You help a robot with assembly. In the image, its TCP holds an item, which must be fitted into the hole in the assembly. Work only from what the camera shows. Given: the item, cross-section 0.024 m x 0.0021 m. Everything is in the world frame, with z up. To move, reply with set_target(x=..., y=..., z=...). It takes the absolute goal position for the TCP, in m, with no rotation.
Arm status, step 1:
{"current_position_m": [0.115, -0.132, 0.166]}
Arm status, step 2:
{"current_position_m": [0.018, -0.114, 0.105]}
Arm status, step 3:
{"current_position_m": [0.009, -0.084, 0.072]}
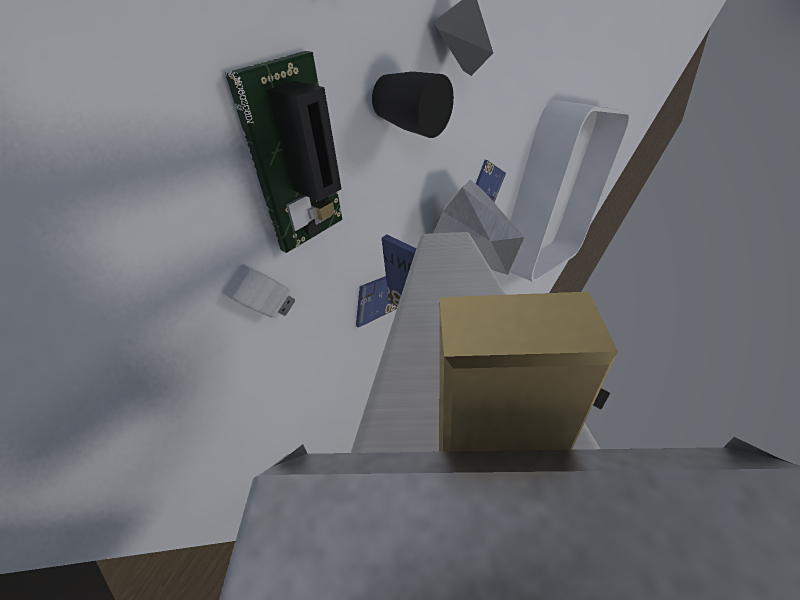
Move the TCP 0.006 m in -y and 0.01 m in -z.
set_target(x=0.009, y=-0.090, z=0.062)

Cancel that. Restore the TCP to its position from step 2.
set_target(x=0.018, y=-0.114, z=0.105)

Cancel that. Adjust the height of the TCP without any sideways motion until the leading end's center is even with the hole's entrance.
set_target(x=0.009, y=-0.084, z=0.038)
